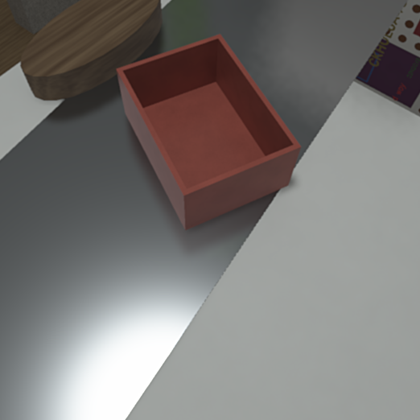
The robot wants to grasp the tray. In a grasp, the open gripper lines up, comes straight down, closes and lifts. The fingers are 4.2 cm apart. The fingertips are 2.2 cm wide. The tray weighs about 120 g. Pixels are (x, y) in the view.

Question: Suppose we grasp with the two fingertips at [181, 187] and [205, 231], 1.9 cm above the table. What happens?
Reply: A finger hits the tray on the way in.
